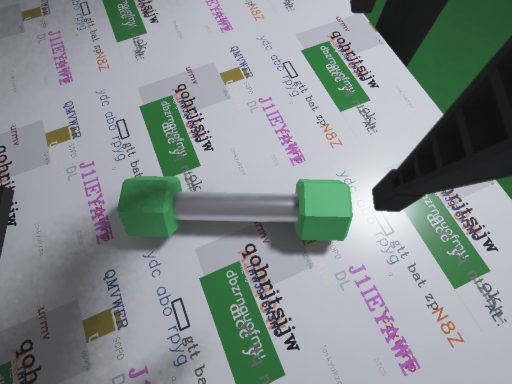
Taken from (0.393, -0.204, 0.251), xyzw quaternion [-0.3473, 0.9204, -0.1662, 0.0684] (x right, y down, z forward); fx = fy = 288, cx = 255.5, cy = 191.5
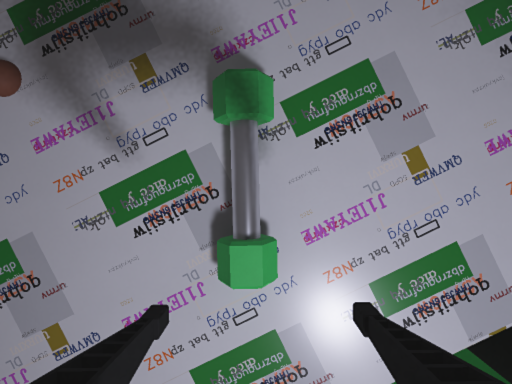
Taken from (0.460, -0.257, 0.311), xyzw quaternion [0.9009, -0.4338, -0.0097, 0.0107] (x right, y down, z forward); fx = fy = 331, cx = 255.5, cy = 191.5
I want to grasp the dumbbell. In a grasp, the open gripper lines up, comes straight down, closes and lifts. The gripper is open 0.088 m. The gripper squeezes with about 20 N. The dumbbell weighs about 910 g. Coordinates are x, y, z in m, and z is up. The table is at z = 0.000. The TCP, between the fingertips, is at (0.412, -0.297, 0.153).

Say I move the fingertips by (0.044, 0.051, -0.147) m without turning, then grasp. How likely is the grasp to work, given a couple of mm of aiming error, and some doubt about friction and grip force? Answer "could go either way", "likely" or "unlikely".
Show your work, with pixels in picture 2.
Open fingertips: (198, 179) and (294, 178)
Their height above the table: 0.006 m
Way in: clear.
The fingers overlap it by 0.028 m from their tips.
Width at the pads: 0.023 m
Once gripped, the pads press on it about 5° from head-on.
Weight: about 910 g
Center of mass: (245, 180), 0.001 m horizontally from the middle of where it's gripped
The pads can hold that.
Answer: likely

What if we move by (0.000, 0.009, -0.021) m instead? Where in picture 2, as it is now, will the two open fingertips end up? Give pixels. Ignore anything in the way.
(166, 288) and (328, 286)

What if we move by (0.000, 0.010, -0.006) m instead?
(157, 297) and (333, 295)

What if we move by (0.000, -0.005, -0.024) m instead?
(188, 303) and (347, 301)

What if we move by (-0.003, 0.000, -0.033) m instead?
(182, 294) and (333, 292)

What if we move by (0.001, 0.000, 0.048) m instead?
(132, 368) and (393, 366)

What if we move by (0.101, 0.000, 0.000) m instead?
(300, 149) and (487, 146)

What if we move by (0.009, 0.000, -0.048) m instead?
(199, 272) and (339, 270)
